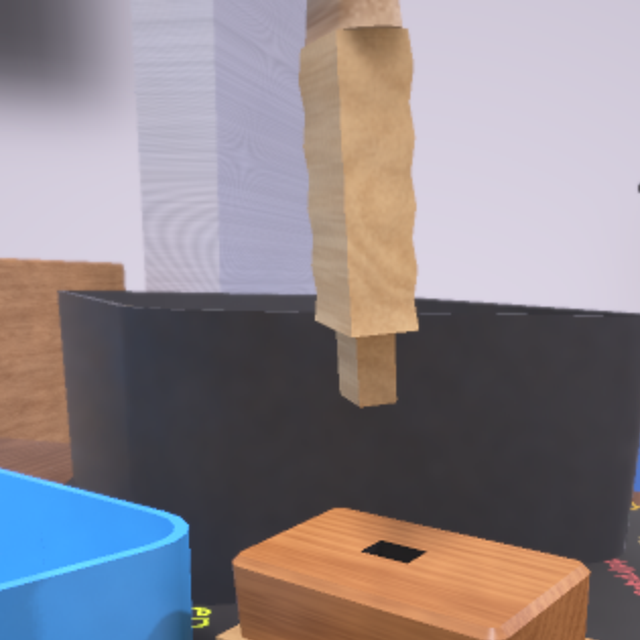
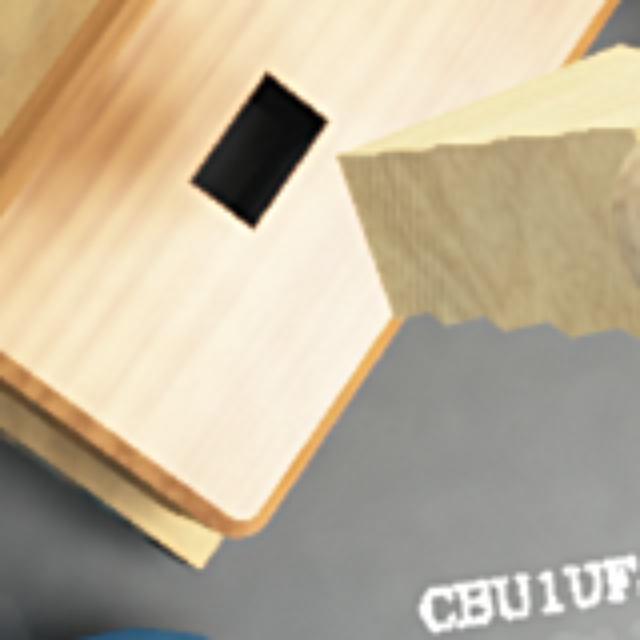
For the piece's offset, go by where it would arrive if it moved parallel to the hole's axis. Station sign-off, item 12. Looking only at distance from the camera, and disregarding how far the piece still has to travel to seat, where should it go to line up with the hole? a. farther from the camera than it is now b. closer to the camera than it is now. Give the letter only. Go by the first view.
a
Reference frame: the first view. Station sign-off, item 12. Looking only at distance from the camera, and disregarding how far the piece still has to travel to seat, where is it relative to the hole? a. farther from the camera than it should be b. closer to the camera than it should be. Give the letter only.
b
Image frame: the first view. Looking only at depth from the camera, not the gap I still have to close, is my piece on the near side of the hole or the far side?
It's on the near side.
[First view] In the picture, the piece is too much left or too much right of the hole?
Too much left
